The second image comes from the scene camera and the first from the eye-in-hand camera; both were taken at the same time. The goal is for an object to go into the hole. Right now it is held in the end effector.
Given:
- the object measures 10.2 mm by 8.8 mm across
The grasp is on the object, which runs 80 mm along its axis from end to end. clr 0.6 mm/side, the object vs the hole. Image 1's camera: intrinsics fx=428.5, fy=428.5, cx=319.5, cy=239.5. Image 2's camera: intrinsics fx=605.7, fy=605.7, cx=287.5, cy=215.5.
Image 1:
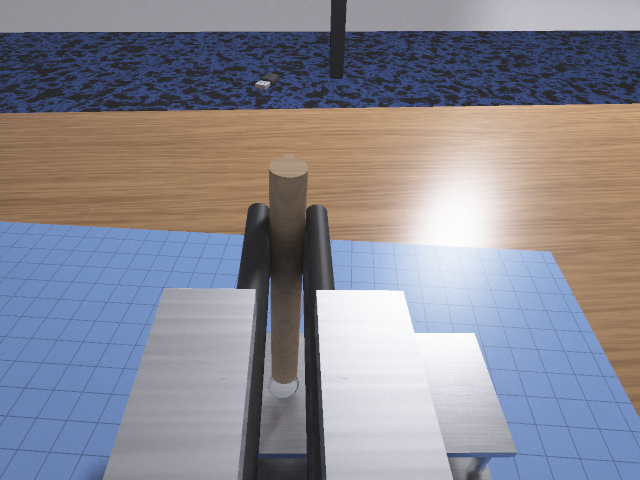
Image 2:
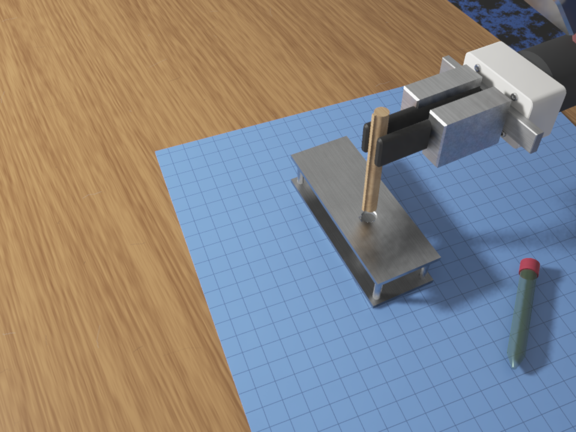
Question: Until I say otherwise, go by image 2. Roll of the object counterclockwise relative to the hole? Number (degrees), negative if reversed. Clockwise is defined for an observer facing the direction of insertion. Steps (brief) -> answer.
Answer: Across its lower end, its midline runs from (363, 210) to (376, 204)
Matched to the hole, that would run from (363, 209) to (376, 204)
So it's rolled about 2° counterclockwise
Answer: 2
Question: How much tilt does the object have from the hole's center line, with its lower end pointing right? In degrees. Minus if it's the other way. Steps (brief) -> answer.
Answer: Lower end at (370, 207)
50 mm back along its center line: (377, 151)
If it were straight, that would be at (378, 153)
The difference has a component of 2.1 px left
At about 1.68 px/mm, that's 2.1 / 1.68 = 1.2 mm
Its rear end leans asin(1.2 / 50) = 1° that way, so its lower end points right
Answer: 1
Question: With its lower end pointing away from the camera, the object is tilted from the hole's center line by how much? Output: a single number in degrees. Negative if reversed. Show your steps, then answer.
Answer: If it were straight, the object would be seen about 40° from end-on
It's seen about 43° from end-on
Its rear end leans 43 - 40 = 3° farther from the camera, so its lower end points closer to the camera
Answer: -3
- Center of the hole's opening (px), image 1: (283, 383)
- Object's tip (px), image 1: (284, 372)
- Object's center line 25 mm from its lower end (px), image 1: (285, 325)
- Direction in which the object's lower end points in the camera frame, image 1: [-0.06, 0.77, 0.64]
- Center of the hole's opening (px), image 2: (368, 215)
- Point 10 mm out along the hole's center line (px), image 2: (370, 206)
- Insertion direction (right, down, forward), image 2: [0.00, 0.63, 0.78]
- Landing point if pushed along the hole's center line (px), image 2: (369, 214)
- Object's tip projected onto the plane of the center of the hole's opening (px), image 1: (285, 385)
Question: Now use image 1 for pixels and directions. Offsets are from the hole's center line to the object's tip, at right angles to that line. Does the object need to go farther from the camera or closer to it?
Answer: Farther from the camera, by 0.7 mm.
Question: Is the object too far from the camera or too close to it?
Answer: Too close to the camera, by 0.7 mm.
